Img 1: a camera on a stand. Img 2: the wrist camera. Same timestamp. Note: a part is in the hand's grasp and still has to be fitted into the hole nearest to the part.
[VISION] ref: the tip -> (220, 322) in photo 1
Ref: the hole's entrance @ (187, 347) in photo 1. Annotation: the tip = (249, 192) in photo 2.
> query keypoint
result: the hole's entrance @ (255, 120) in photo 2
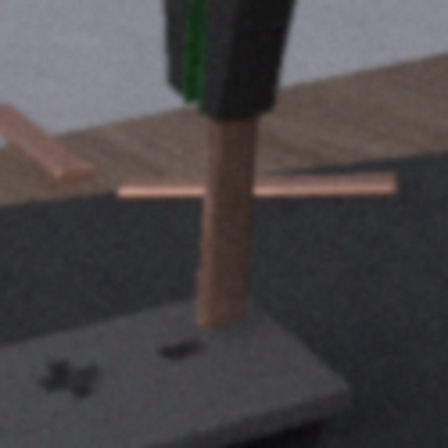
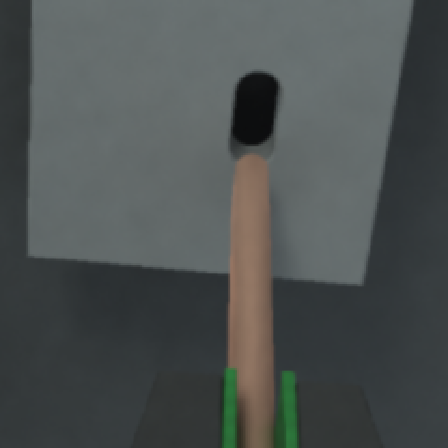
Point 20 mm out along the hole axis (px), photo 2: (255, 192)
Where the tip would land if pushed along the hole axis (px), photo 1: (219, 338)
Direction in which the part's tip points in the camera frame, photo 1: [-0.12, 0.78, 0.61]
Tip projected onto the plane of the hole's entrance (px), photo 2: (249, 177)
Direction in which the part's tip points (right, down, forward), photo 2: [0.03, -0.56, 0.83]

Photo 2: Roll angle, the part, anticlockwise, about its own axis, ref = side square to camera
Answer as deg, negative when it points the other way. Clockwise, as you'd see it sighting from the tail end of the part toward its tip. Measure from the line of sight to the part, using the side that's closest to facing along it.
-5
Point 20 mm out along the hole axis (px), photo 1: (192, 271)
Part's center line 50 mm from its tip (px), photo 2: (249, 421)

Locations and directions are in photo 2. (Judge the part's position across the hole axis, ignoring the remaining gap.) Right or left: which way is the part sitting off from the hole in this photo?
left

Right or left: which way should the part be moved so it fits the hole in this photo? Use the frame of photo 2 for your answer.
right

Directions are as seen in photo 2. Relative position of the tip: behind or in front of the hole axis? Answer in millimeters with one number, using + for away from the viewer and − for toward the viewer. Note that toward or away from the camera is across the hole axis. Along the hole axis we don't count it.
8.6

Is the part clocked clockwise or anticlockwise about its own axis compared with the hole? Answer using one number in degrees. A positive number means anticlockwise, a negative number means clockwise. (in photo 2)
1
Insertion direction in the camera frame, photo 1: [-0.12, 0.78, 0.61]
